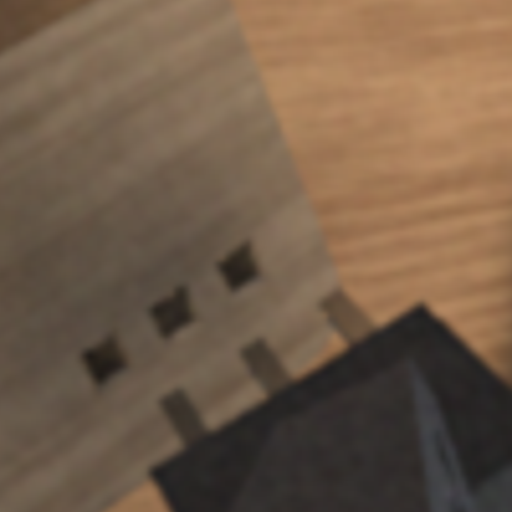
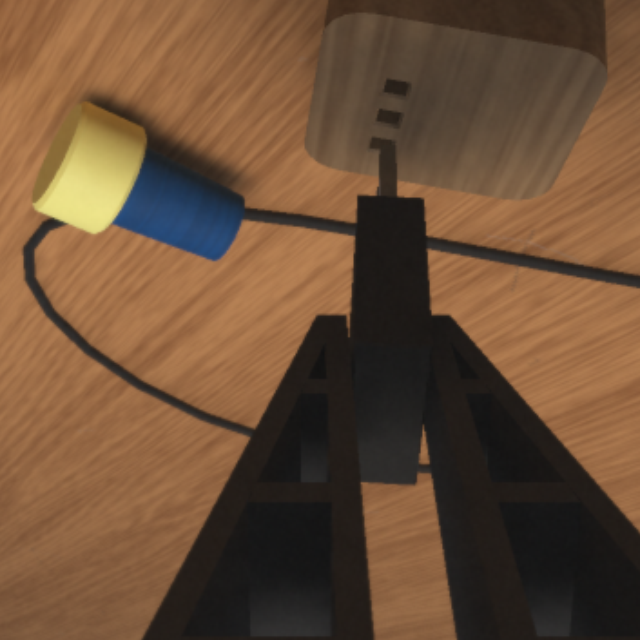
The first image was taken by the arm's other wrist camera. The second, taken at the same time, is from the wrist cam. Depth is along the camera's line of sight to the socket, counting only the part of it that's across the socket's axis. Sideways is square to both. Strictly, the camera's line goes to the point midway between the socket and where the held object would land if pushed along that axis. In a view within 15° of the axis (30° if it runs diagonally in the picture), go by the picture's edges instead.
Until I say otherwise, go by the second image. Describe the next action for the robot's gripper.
Swing the gripped connector's rear end 5 degrees left and 19 degrees away from the camera, pivoting on its leading end. Twist it 6 degrees clockwise, as seen from its rear end. Shift the gripped connector 0.0008 m left and 0.0010 m away from the camera. Then slide it straight in.
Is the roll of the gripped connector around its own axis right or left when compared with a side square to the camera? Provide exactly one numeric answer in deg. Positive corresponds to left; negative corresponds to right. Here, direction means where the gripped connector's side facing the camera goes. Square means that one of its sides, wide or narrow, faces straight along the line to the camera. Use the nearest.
-4
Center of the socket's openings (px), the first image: (175, 315)
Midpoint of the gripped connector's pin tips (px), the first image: (255, 354)
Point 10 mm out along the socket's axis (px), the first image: (235, 341)
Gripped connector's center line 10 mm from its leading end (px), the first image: (288, 398)
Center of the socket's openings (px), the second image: (388, 118)
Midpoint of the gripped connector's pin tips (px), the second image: (384, 192)
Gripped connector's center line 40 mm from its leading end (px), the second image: (386, 398)
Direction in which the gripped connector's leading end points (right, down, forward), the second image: [0.05, -0.54, 0.84]
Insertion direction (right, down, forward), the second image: [0.14, -0.77, 0.62]
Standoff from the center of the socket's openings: 0.0150 m
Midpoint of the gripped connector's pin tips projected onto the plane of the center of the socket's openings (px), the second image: (393, 115)
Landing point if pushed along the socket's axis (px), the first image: (163, 315)
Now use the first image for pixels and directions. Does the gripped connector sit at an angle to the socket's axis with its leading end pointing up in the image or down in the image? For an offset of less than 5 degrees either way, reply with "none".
Up
